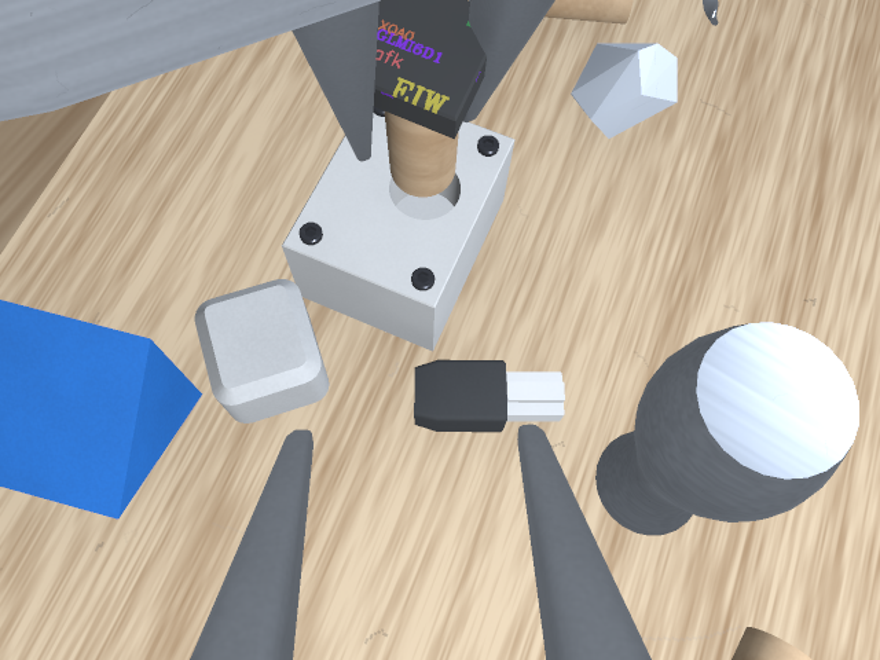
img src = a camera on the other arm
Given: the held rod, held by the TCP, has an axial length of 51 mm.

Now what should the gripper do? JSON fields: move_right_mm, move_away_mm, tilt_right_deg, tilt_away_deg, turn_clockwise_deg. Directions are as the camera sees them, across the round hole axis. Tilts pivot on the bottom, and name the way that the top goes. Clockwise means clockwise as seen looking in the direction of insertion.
{"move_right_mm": 0.6, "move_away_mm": -1.0, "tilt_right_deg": 0, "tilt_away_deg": 7, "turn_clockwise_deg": 0}
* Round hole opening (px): (425,188)
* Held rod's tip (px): (422,166)
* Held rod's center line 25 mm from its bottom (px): (422,114)
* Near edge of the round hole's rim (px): (424,219)
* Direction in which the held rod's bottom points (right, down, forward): [-0.02, 0.24, 0.97]
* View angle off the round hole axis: 32°
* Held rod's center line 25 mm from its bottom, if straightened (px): (422,102)
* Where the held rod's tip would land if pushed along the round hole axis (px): (422,185)
